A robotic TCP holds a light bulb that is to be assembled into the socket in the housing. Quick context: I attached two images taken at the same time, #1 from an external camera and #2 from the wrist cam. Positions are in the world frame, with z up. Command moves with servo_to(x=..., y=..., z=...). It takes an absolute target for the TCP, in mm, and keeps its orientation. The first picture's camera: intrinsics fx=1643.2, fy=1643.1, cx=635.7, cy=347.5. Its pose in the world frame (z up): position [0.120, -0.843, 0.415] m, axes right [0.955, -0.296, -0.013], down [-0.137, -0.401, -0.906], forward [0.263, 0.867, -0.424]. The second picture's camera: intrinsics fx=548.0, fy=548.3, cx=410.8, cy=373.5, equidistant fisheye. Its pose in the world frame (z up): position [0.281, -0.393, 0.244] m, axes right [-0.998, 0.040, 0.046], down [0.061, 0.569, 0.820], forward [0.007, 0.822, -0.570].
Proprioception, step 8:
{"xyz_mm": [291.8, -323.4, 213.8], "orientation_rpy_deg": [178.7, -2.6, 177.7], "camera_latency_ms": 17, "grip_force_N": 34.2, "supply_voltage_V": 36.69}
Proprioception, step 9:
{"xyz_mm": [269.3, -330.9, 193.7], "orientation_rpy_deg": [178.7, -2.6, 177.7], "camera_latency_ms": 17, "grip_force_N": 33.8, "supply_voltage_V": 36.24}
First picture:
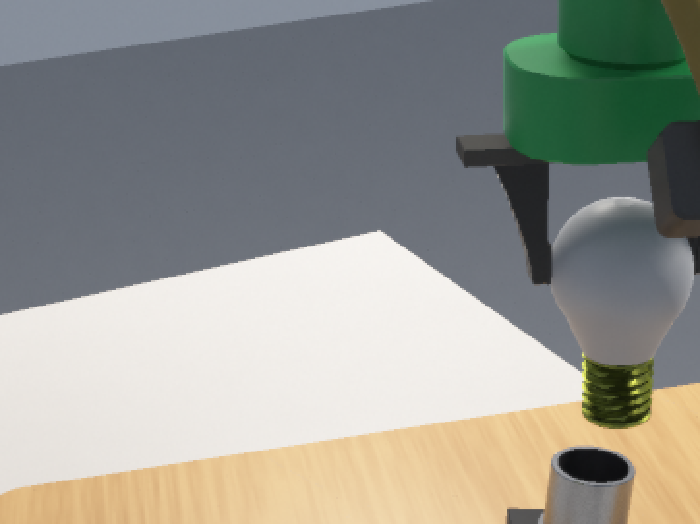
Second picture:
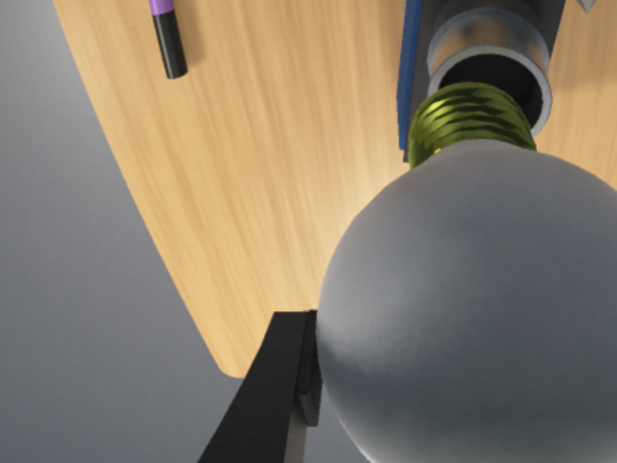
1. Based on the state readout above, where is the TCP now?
[269.3, -330.9, 193.7]
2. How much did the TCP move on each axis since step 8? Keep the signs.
[-22.5, -7.5, -20.1]
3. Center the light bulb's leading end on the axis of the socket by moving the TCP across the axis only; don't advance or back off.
servo_to(x=264.5, y=-327.8, z=194.5)
